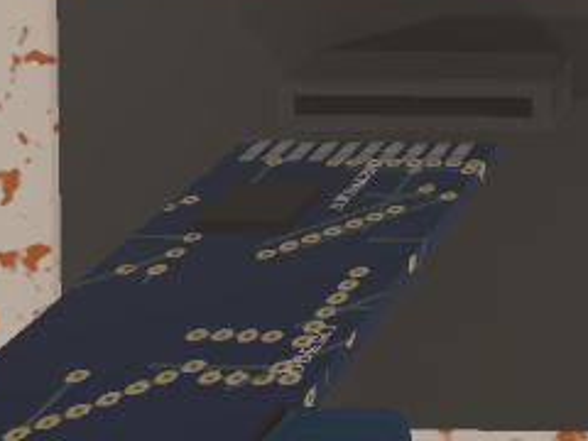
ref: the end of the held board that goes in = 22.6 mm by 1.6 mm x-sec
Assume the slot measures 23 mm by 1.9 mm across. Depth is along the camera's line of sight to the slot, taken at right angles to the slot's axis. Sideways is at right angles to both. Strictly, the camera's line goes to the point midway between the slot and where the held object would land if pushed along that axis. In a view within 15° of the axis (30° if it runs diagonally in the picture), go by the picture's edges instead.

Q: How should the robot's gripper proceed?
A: It's lined up and straight, so guide it straight in.
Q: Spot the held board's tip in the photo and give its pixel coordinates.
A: (372, 149)
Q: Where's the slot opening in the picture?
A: (413, 106)
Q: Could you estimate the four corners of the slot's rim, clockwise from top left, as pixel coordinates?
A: (294, 94), (533, 97), (533, 117), (294, 114)
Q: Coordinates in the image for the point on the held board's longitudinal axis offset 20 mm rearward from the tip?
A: (255, 271)
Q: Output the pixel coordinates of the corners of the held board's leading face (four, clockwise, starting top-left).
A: (245, 139), (498, 142), (498, 159), (245, 156)
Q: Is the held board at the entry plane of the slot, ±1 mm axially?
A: no
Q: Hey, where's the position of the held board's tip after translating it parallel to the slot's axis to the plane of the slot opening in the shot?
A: (414, 105)
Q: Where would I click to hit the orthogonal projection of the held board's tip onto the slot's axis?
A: (371, 150)
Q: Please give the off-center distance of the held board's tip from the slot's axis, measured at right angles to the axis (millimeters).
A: 0
